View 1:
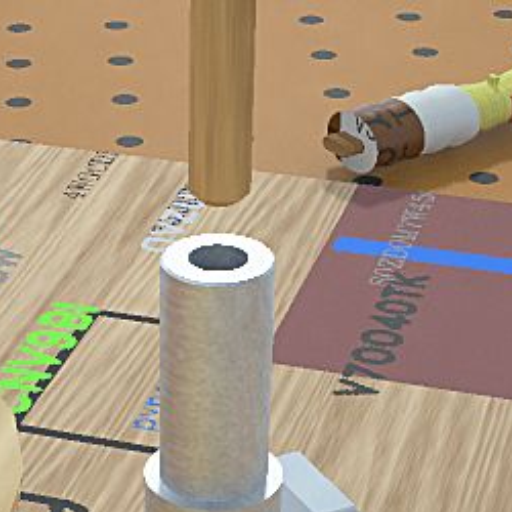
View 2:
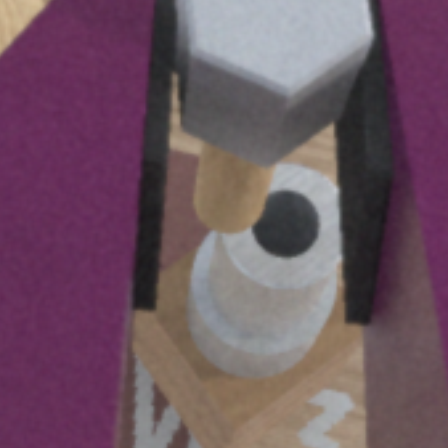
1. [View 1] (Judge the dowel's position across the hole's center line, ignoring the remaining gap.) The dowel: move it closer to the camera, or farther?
Farther
